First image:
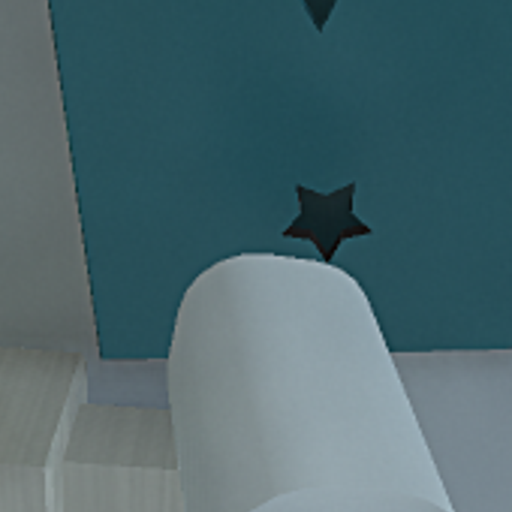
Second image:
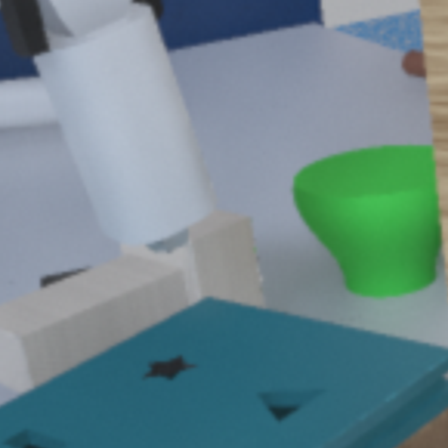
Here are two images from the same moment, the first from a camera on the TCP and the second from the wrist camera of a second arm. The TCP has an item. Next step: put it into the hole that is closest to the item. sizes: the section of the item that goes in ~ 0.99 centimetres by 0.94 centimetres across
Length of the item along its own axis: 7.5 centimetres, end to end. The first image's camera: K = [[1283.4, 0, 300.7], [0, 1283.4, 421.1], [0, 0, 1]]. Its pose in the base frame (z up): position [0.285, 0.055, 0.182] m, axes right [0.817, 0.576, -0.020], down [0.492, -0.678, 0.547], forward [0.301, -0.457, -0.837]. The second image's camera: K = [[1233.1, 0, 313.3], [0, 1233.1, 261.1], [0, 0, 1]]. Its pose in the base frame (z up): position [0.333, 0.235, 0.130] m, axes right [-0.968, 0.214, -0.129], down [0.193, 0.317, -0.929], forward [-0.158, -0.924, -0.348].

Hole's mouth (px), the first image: [326, 220]
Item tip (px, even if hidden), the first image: [259, 316]
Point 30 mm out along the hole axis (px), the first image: [325, 329]
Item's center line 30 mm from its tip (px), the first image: [299, 468]
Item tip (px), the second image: [171, 246]
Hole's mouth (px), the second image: [168, 368]
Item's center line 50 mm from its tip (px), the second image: [86, 19]
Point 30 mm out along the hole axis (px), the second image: [143, 234]
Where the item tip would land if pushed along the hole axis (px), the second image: [190, 352]
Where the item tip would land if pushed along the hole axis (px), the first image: [268, 230]
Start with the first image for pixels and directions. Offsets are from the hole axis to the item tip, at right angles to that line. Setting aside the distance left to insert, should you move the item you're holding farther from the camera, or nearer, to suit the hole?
Nearer
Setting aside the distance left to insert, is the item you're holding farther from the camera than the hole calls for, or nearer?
Farther
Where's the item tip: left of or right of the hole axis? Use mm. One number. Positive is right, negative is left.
-7.7
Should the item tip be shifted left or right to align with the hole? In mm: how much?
Right, 7.7 mm
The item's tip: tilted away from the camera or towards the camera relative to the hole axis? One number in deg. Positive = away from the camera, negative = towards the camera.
-2
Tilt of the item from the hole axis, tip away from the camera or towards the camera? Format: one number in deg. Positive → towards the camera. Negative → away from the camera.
2
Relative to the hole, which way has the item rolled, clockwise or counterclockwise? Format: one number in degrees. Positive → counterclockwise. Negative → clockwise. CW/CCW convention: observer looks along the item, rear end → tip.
-16
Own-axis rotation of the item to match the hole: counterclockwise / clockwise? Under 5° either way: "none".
Counterclockwise
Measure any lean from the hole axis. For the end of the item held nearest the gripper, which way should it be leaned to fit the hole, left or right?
left
